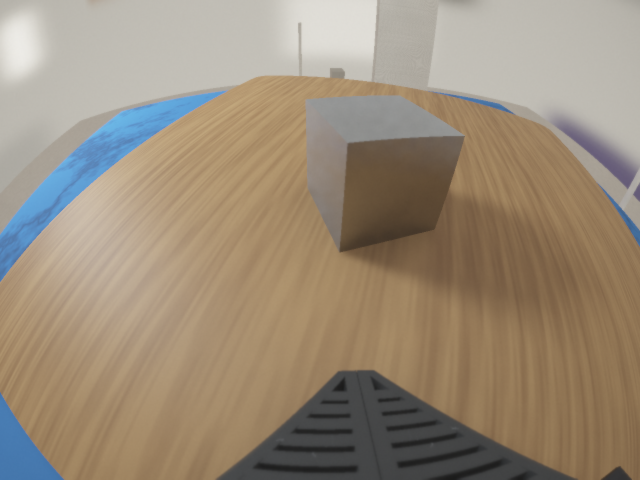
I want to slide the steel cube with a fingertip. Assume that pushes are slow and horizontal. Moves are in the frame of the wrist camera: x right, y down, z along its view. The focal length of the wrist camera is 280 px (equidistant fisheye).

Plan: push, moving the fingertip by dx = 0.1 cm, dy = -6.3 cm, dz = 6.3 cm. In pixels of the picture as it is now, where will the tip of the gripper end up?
(342, 192)

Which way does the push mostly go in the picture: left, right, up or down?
up

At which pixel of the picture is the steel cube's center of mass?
(374, 164)

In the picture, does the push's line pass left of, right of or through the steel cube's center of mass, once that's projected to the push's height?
Left of it

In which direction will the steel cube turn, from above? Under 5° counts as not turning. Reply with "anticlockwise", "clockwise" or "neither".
clockwise
